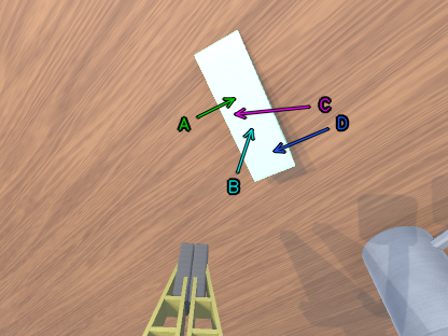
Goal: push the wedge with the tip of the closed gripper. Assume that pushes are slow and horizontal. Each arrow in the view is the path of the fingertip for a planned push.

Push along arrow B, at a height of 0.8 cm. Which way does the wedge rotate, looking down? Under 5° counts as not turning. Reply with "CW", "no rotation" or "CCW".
CCW
